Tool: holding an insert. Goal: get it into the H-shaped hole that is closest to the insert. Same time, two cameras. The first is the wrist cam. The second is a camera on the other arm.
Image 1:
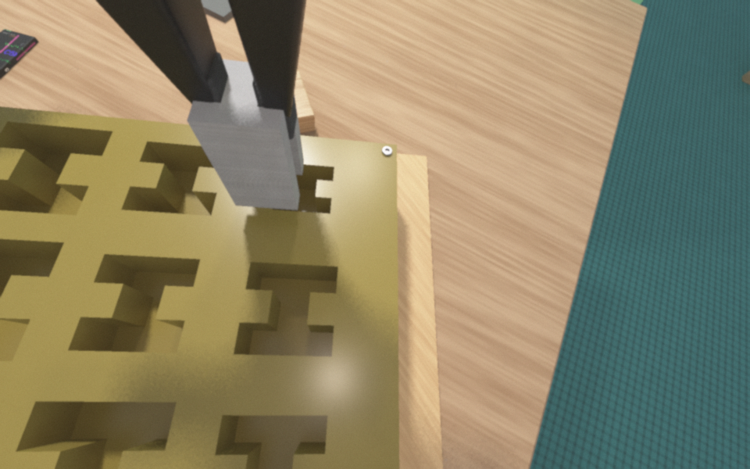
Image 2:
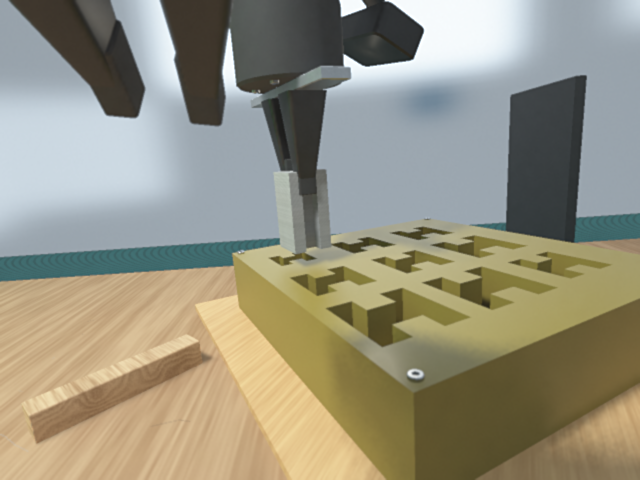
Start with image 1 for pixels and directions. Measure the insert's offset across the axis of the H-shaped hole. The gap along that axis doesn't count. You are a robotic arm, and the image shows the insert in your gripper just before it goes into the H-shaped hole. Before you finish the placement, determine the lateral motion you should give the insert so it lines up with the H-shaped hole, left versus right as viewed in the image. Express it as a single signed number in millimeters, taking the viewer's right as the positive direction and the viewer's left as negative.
+14.2 mm
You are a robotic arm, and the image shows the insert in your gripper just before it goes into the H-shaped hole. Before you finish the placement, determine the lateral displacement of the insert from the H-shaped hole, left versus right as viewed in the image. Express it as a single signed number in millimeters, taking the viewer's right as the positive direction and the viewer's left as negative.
-14.2 mm
